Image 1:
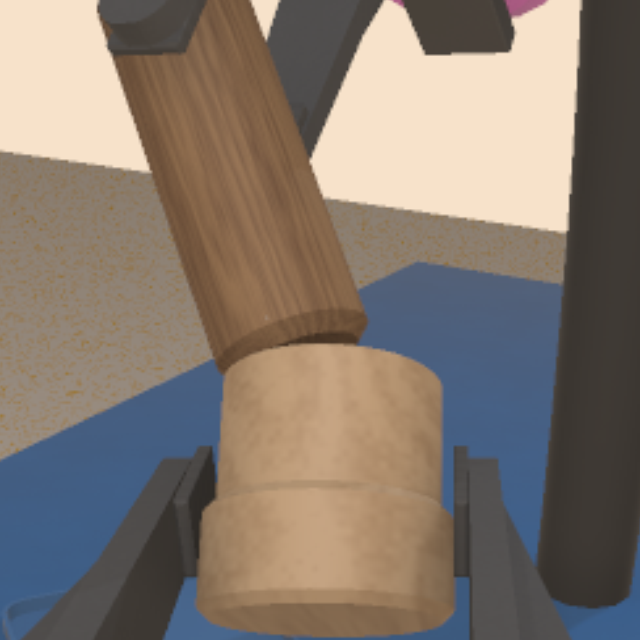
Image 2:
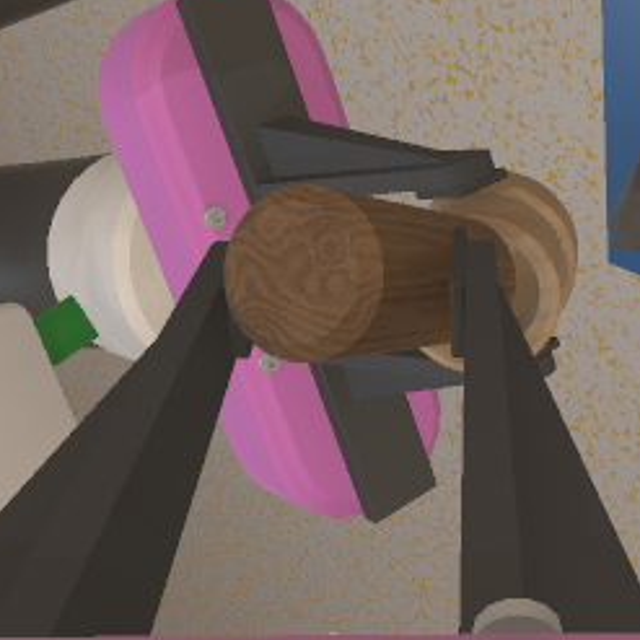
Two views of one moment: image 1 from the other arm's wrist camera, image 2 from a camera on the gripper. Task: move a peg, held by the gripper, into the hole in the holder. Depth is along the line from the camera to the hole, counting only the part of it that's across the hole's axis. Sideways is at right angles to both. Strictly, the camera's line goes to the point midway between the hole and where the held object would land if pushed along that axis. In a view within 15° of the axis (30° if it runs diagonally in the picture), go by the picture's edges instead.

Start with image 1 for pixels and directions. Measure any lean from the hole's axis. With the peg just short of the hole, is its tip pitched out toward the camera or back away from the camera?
Back away from the camera
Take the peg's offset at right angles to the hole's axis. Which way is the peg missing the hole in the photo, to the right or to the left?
It's missing it to the left.
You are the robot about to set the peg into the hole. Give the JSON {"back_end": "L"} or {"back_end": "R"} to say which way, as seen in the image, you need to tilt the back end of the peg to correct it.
{"back_end": "R"}
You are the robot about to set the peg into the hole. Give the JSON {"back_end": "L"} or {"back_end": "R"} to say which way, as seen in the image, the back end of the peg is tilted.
{"back_end": "L"}
